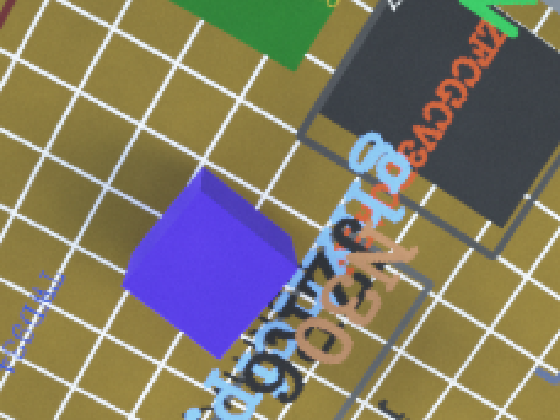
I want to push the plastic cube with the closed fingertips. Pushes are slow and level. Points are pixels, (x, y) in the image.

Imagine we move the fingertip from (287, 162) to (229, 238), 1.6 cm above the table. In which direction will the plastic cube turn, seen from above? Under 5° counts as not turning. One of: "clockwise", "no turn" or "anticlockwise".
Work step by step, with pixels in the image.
In the image, it goes mostly down.
The center of mass is at (210, 259).
The push's line passes through the center of mass.
Pushing down, through the center of mass, slides it with almost no turn.
Answer: no turn
